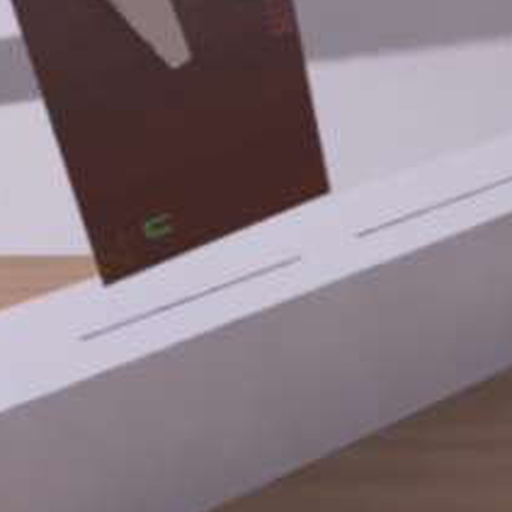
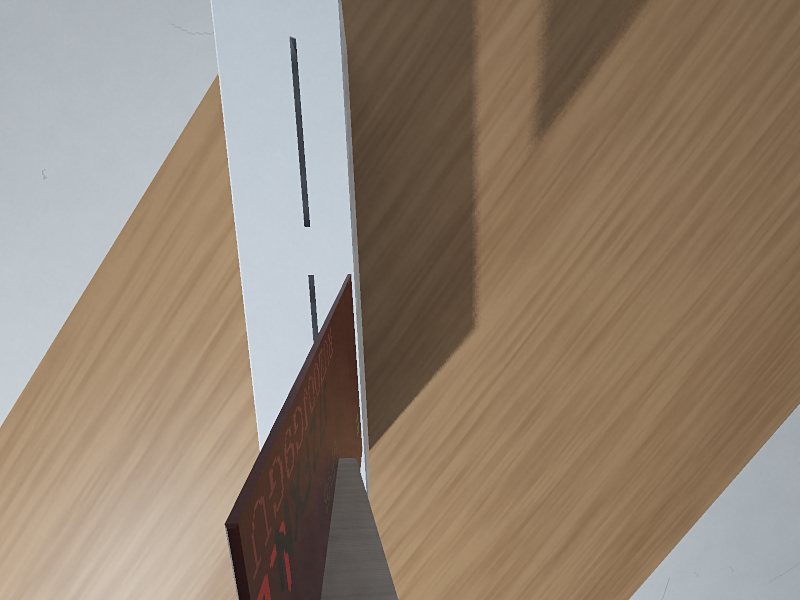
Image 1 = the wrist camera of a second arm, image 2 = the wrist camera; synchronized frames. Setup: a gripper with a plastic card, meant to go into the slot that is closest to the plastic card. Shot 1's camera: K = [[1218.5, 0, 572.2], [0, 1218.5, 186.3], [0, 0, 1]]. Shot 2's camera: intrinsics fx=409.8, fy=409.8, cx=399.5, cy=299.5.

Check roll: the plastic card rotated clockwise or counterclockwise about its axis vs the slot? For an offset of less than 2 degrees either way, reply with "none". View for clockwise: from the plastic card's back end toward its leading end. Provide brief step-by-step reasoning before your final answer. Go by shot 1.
Across its leading end, its midline runs from [110, 285] to [325, 194]
Matched to the slot, that would run from [110, 285] to [325, 194]
So it's rolled about 0°
Final answer: none
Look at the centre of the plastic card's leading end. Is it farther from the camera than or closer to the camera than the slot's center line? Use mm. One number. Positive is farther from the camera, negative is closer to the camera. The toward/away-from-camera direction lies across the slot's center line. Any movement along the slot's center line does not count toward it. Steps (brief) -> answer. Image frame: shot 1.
Shot 1: leading end at [223, 237], slot at [197, 296]
Shot 2: leading end at [355, 366], slot at [317, 355]
Let g be the gap along the axis, d the offset away from shot 1's camera, and s the offset to the right in shot 1
s ≈ 7.6 mm
In shot 1 it looks 11.6 mm out along the axis: 0.83 g + 0.56 d - 0.01 s = 11.6
In shot 2 it looks 11.2 mm across the axis (right is positive): -1.0 d - 0.07 s = 11.2
Solving: g = 22.0 mm, d = -11.7 mm
Final answer: -11.7
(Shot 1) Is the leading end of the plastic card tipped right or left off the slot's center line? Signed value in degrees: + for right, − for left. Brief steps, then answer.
Leading end at [223, 237]
30 mm back along its center line: [191, 116]
If it were straight, that would be at [204, 116]
The difference has a component of 12.6 px left
At about 5.02 px/mm, that's 12.6 / 5.02 = 2.5 mm
Its back end leans asin(2.5 / 30) = 5° that way, so its leading end points right
Final answer: 5
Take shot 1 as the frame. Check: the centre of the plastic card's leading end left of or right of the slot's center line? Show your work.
Leading end at [223, 237], slot at [197, 296]
Gap along the axis ≈ 22.1 mm
Pushed straight in, it lands at [235, 318]
Its miss has a component of 34.4 px right
Scale that way ≈ 4.5 px/mm
Offset = 34.4 / 4.5 = 7.6 mm
Final answer: Right
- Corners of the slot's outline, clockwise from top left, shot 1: [80, 337], [298, 255], [302, 259], [83, 341]
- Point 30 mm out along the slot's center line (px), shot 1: [178, 186]
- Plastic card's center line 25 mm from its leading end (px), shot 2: [347, 412]
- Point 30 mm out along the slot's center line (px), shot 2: [303, 391]
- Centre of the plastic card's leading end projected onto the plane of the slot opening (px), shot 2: [357, 344]
